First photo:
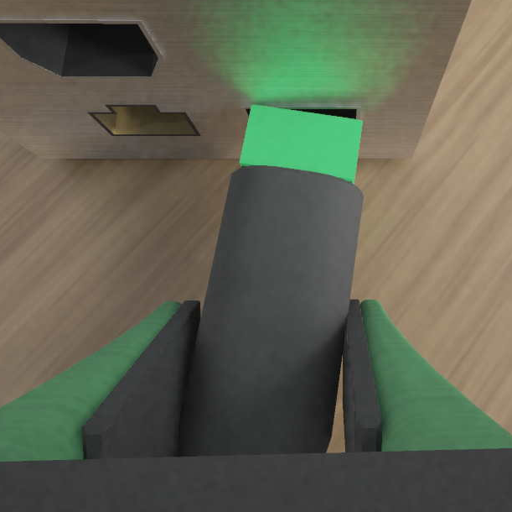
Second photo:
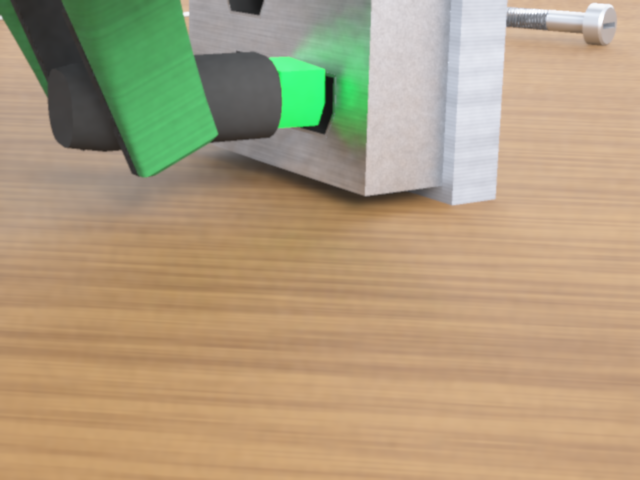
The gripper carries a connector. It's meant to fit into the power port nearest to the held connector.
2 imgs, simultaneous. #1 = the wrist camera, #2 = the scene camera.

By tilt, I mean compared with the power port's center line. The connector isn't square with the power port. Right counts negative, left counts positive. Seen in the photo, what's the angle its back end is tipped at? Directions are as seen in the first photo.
8°
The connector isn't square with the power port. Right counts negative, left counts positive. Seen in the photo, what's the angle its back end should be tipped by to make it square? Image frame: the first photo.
-8°
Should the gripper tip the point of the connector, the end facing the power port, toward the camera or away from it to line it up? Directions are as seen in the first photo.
Away from it
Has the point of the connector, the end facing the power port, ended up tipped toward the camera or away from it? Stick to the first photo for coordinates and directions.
Toward the camera
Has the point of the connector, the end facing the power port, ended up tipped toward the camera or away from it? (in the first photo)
Toward the camera
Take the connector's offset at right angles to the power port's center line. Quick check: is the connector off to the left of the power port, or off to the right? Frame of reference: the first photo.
It's off to the right.
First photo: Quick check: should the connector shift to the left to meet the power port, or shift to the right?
It should shift to the left.
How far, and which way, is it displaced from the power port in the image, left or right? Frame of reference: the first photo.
0.7 mm right
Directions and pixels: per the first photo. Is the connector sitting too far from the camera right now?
No
